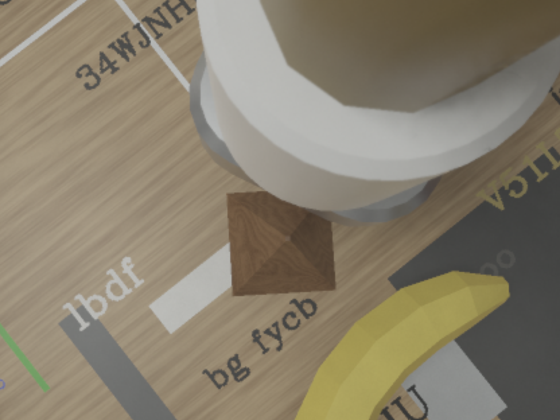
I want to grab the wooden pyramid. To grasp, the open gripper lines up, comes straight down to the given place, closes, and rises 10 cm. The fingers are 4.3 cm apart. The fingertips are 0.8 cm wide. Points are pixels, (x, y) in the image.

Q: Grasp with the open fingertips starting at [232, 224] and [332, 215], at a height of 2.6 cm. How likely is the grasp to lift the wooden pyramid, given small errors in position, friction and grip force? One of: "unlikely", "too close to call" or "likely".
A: too close to call
